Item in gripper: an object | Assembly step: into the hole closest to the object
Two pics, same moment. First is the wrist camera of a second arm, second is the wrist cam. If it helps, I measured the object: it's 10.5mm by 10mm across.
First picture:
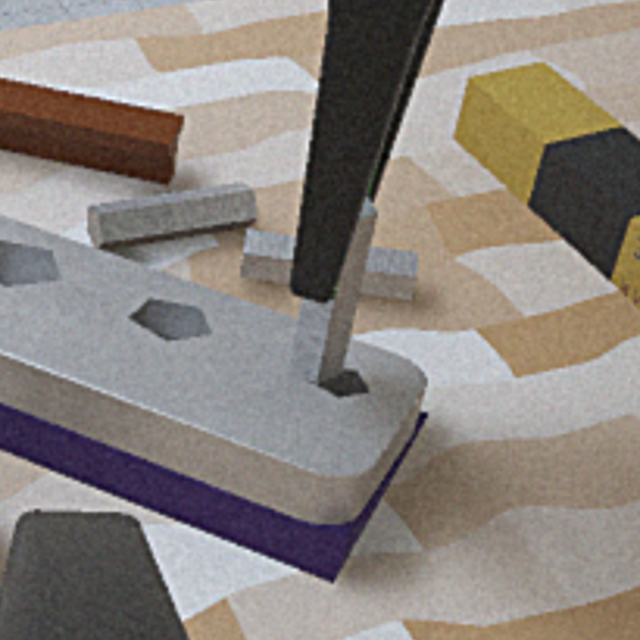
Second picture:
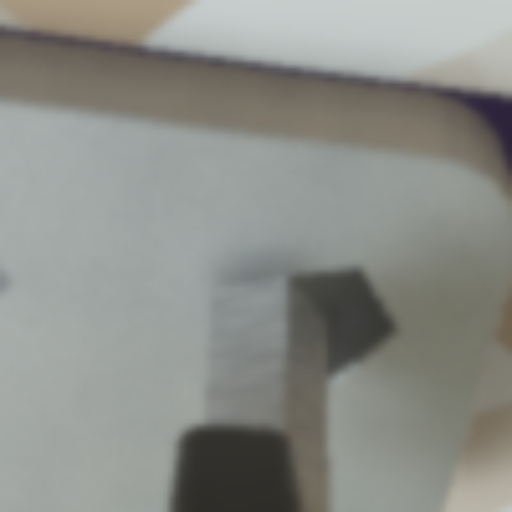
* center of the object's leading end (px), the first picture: [314, 365]
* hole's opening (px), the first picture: [339, 380]
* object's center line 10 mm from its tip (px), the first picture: [323, 325]
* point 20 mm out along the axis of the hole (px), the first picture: [362, 290]
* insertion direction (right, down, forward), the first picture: [-0.13, 0.82, 0.56]
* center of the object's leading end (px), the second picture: [262, 318]
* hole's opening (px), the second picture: [323, 323]
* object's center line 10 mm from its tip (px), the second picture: [260, 405]
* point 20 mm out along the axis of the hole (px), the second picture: [332, 478]
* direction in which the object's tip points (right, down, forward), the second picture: [0.03, -0.52, 0.85]
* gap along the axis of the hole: 0.0009 m
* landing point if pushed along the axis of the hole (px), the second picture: [262, 312]
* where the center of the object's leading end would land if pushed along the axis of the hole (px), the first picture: [313, 369]

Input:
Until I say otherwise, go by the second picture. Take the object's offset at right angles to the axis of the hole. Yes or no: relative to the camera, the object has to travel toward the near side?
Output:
No

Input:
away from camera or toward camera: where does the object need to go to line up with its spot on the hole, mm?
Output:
away from camera, 1.5 mm

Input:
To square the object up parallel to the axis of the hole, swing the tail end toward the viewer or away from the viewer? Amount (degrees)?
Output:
9° toward

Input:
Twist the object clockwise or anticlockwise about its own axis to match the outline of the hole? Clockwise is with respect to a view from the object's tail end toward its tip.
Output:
clockwise

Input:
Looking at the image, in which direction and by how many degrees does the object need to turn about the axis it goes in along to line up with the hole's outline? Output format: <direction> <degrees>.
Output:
clockwise 6

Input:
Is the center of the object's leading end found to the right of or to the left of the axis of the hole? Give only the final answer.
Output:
left

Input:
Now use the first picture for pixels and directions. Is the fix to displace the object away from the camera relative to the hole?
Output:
No
